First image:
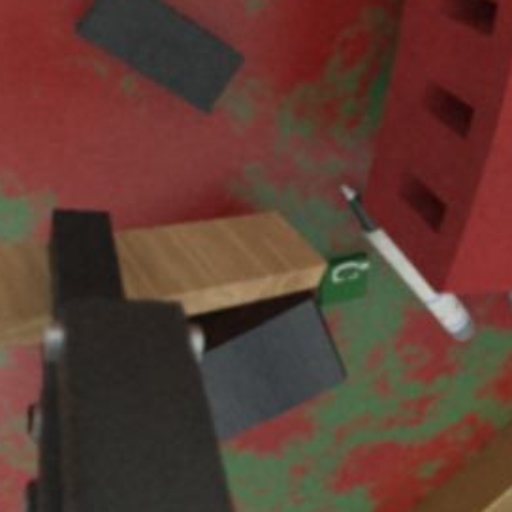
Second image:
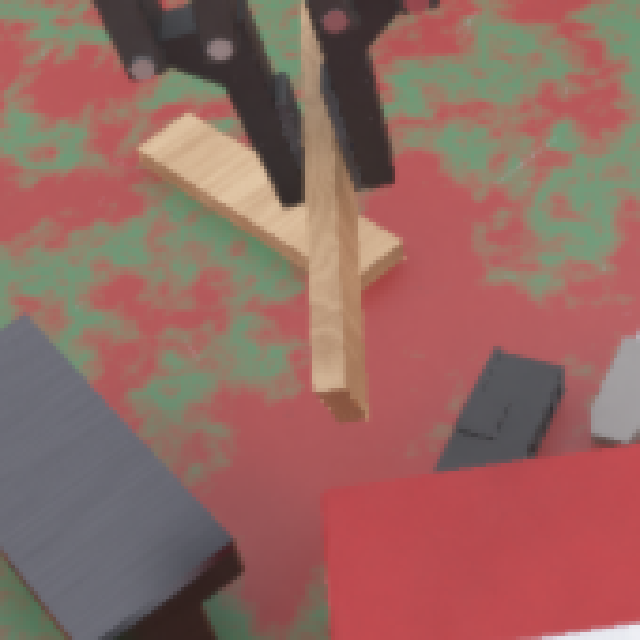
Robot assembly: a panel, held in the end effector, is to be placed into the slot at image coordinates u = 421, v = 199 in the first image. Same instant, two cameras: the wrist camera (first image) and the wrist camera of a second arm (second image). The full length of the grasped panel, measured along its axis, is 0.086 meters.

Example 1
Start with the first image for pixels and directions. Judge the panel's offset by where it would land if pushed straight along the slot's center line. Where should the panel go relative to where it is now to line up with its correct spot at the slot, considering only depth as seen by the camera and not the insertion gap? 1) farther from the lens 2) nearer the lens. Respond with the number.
2
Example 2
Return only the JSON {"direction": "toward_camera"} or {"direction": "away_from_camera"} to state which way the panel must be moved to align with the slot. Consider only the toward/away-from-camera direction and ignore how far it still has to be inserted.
{"direction": "toward_camera"}
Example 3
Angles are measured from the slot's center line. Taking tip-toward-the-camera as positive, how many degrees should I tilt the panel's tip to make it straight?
19 degrees
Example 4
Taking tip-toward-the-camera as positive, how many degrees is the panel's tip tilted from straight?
-19 degrees
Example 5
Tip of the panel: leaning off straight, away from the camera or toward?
Away
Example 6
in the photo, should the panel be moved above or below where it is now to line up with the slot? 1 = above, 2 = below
1
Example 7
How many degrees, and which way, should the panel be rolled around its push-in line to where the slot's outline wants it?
7° counterclockwise.
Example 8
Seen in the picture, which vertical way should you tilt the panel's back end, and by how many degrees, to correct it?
Up, 7°
